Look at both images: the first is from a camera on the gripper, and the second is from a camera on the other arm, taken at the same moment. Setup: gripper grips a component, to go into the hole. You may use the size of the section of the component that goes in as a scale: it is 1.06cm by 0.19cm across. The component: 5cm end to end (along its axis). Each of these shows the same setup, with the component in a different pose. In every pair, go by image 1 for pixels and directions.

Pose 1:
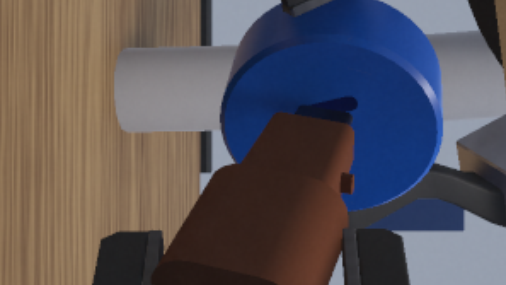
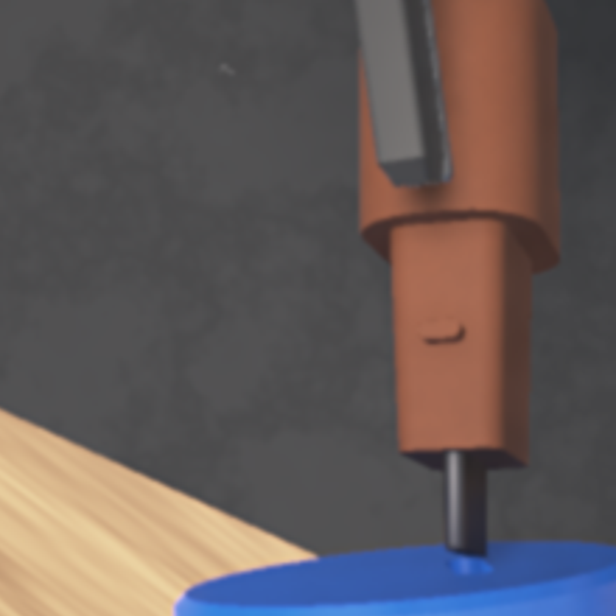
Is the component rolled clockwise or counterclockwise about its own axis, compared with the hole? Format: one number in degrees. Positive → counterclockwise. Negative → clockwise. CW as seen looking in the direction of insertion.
-20
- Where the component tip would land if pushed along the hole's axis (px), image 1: (326, 109)

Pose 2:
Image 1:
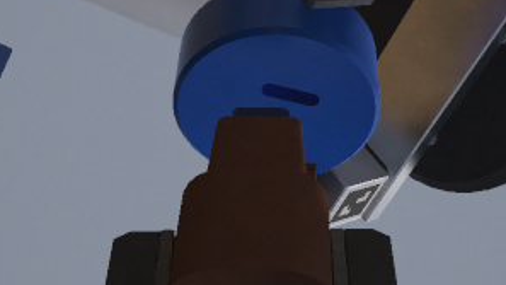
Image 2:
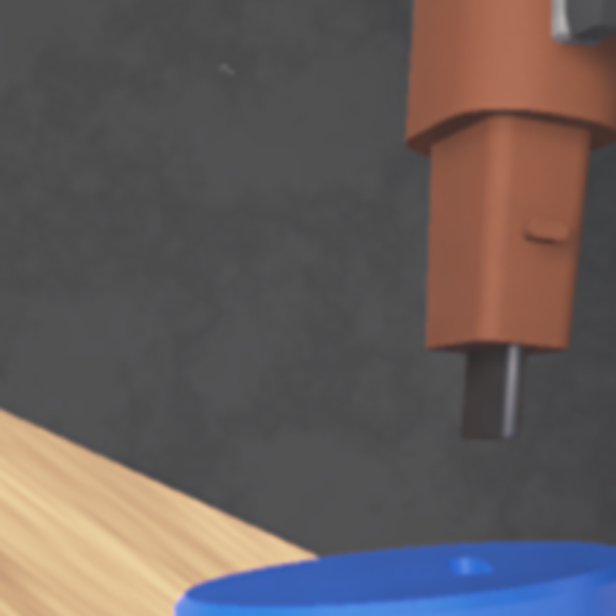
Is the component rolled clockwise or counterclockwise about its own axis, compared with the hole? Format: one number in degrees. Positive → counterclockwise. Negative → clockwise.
17
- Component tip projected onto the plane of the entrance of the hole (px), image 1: (262, 73)

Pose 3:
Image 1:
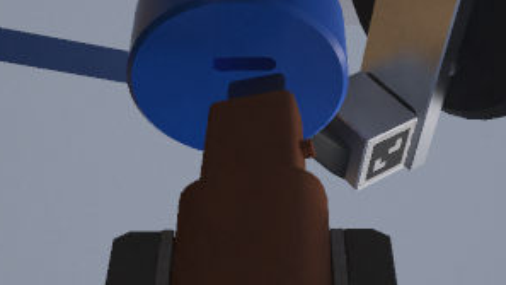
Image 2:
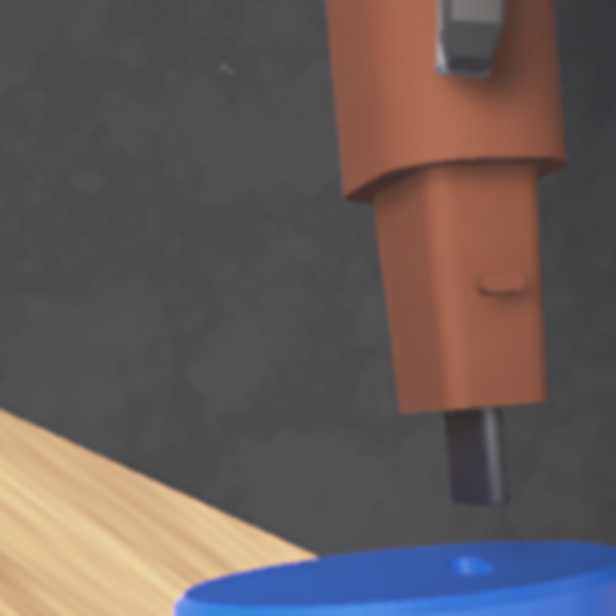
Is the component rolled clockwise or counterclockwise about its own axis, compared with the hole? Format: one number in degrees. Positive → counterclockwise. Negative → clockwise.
14
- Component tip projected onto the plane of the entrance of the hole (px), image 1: (256, 59)
